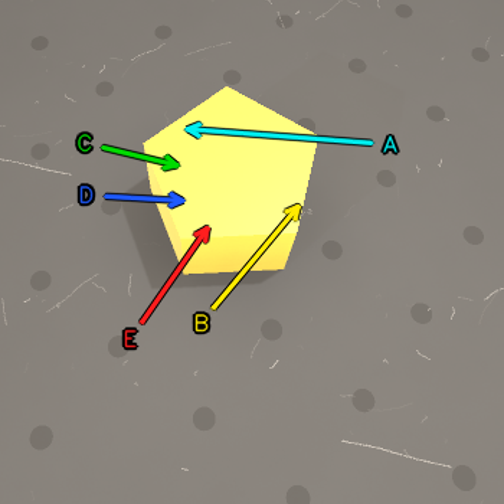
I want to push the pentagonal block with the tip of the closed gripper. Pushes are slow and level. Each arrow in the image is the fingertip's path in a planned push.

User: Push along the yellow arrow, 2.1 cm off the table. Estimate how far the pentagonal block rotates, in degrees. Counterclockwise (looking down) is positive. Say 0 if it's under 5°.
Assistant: 36
